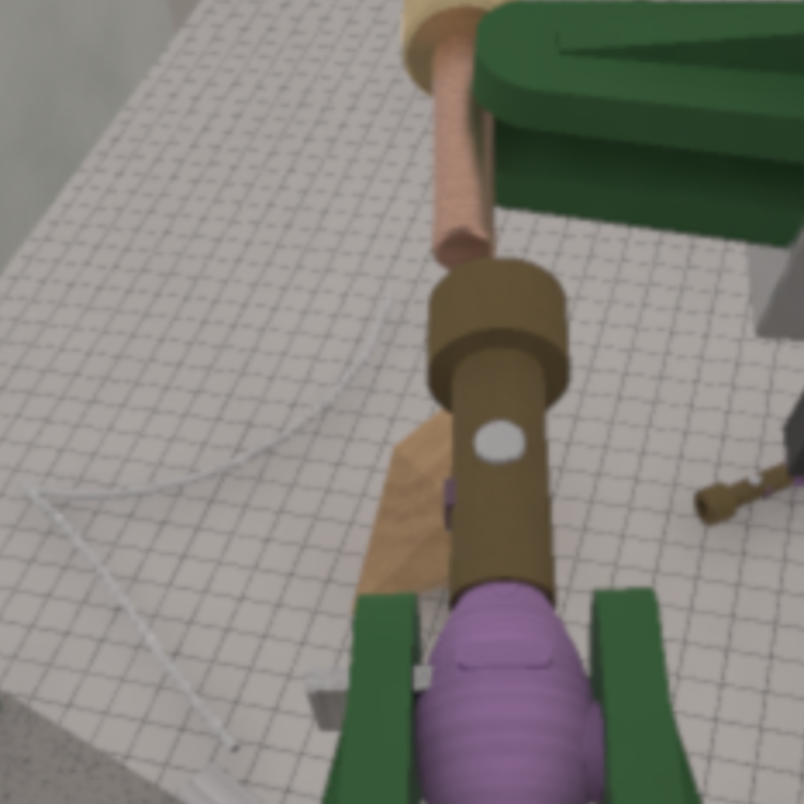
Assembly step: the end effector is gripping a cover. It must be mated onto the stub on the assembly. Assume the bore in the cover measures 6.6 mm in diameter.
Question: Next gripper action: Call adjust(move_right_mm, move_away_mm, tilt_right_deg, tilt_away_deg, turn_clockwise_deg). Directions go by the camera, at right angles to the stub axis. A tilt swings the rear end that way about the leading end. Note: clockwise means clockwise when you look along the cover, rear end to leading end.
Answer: adjust(-3.1, -0.4, 0, 2, 0)
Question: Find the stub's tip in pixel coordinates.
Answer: (464, 253)
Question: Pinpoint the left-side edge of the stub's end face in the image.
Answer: (431, 254)
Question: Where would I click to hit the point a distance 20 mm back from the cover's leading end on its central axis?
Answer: (500, 480)
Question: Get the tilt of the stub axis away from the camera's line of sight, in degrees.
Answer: 46
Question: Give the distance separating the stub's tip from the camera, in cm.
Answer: 12.1 cm
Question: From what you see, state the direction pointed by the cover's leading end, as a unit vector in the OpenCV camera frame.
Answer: [0.02, -0.89, 0.46]
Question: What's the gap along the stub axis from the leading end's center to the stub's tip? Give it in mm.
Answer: 6.3 mm
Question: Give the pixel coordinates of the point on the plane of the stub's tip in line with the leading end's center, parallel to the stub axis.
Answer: (495, 256)
